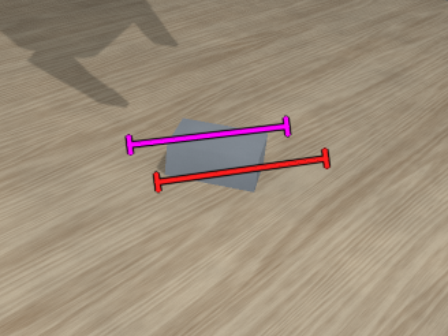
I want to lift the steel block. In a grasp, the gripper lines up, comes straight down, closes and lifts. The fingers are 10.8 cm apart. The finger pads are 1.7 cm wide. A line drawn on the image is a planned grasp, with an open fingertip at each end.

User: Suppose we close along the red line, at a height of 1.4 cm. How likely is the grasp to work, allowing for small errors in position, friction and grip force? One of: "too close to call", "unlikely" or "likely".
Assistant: unlikely
